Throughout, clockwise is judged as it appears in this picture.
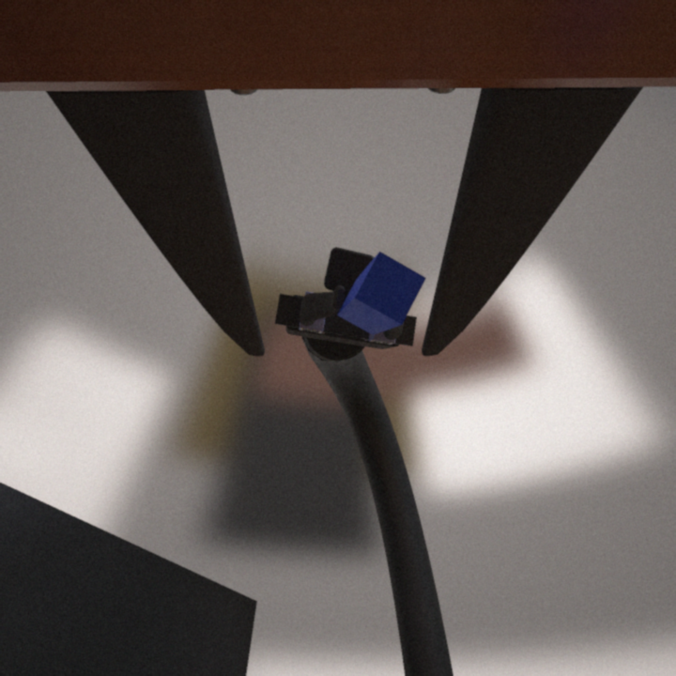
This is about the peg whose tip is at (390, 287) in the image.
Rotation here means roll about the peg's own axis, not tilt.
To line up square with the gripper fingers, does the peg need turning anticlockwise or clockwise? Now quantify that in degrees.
19.6 degrees anticlockwise
